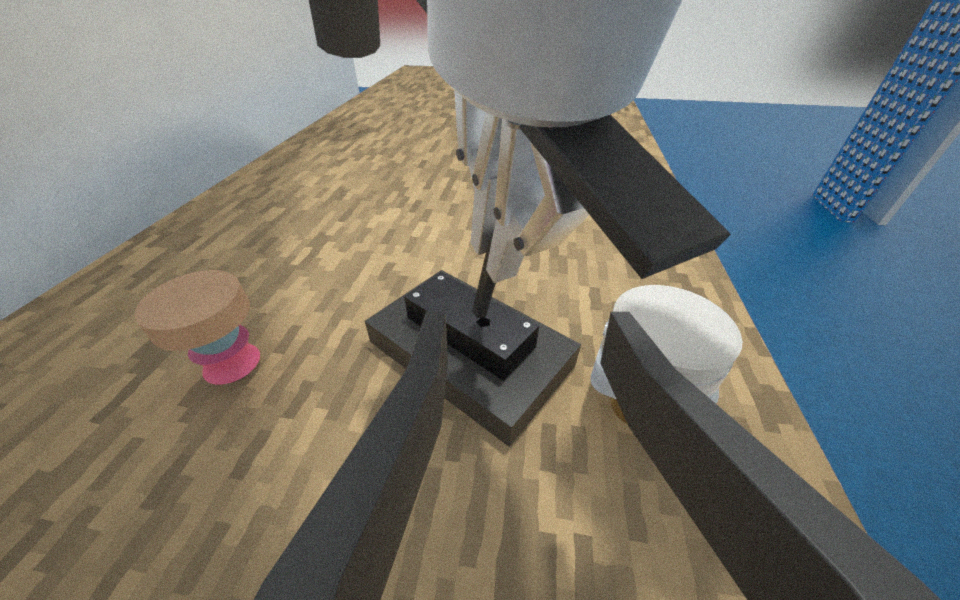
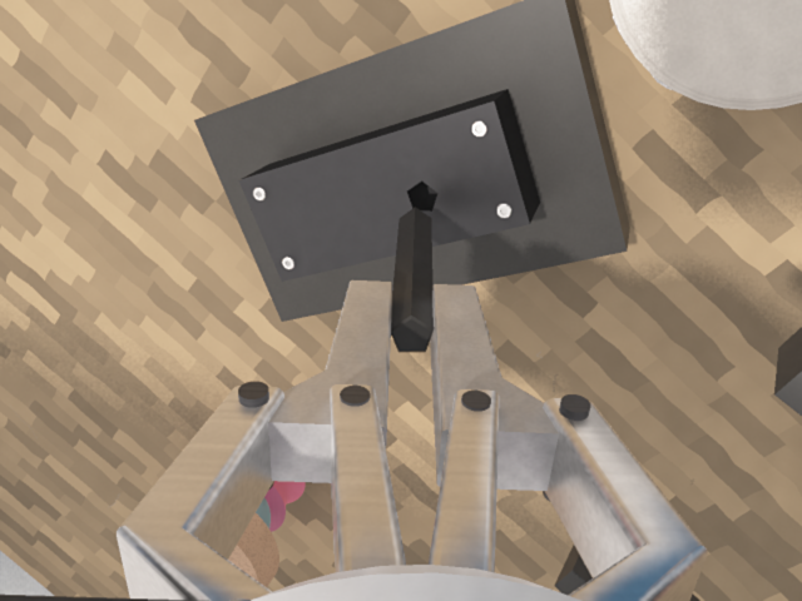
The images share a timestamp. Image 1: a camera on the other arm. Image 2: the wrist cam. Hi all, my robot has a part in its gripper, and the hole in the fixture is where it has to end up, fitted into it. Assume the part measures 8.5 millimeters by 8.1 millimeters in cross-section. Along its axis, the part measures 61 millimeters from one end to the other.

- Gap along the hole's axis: 10.5 mm
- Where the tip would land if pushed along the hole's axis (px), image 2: [426, 210]
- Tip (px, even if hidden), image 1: [479, 312]
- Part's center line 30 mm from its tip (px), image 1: [487, 281]

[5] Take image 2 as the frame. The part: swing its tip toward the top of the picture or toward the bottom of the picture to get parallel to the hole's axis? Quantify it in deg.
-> Down, 1°
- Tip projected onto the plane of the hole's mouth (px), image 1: [479, 325]

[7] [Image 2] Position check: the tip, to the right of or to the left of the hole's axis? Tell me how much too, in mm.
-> Right, 1.3 mm

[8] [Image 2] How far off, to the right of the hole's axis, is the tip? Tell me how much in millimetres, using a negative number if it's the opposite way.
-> 1.3
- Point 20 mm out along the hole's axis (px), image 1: [484, 296]
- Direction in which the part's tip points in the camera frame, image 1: [-0.13, 0.56, 0.82]
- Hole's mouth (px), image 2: [422, 197]
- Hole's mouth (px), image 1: [483, 322]

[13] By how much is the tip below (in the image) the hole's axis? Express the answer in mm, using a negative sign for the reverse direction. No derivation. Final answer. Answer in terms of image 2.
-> 3.6
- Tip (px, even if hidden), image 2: [415, 222]
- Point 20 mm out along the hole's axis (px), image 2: [399, 220]

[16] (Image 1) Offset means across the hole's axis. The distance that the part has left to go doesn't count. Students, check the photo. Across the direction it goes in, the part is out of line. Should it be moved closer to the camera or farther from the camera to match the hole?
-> Farther

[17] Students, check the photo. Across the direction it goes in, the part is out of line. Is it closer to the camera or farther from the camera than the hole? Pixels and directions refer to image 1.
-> Closer

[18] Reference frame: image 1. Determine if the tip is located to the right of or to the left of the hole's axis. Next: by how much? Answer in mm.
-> Left, 2.4 mm
